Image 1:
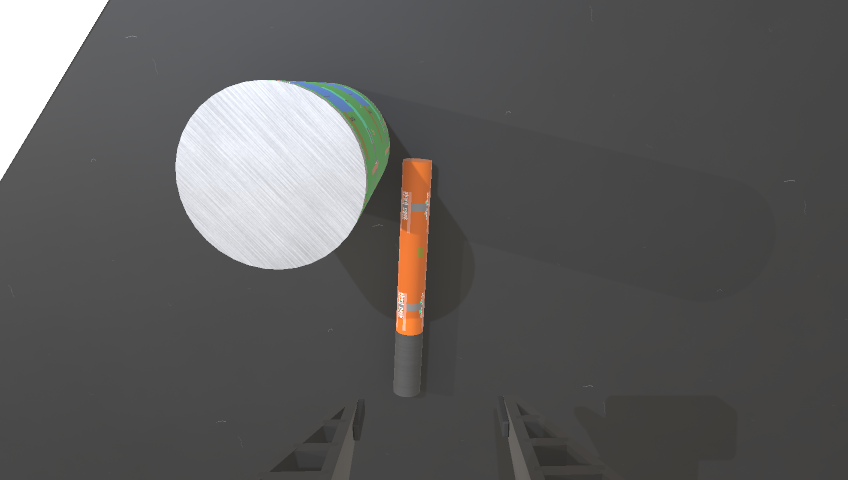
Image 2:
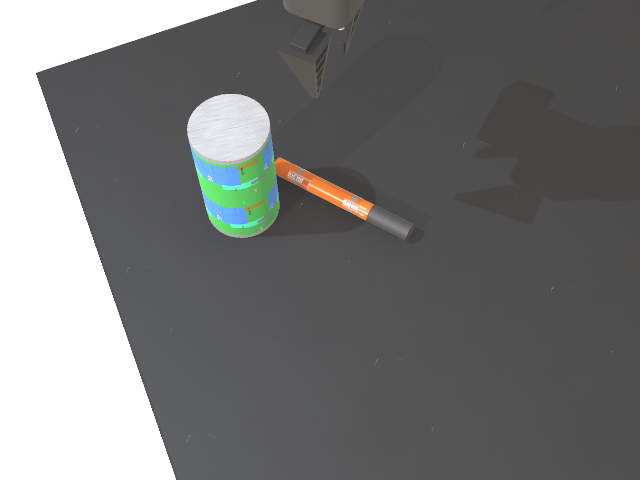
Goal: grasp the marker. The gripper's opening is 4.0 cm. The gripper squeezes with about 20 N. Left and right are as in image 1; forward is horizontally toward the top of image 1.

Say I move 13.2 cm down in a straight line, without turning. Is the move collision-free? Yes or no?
Yes
